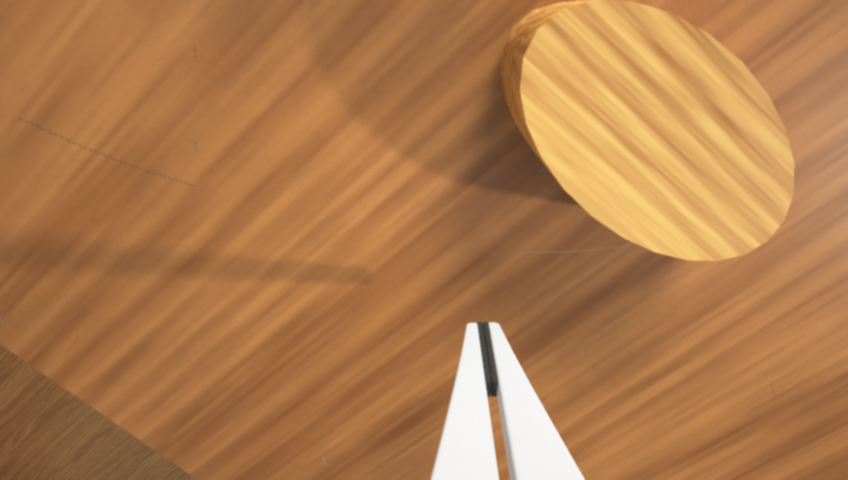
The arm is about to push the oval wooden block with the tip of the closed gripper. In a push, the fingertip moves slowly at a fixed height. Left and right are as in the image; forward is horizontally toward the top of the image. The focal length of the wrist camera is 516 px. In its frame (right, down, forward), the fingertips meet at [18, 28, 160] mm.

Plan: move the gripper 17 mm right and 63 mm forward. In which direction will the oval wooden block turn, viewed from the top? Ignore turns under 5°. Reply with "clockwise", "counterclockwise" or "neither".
clockwise
